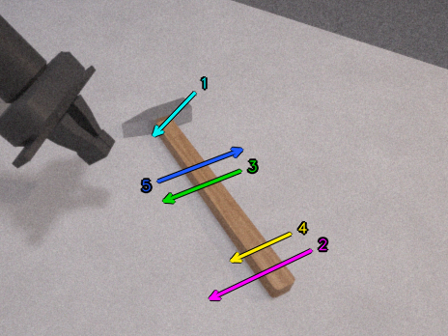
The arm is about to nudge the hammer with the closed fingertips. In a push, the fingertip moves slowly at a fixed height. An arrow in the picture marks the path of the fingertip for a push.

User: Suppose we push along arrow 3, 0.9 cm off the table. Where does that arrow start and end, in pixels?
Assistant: From [240, 171] to [164, 200]

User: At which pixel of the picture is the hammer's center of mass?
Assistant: [168, 127]

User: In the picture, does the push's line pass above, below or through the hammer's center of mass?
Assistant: Below it

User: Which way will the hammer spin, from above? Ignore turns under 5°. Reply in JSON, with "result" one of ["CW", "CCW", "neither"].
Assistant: {"result": "CW"}
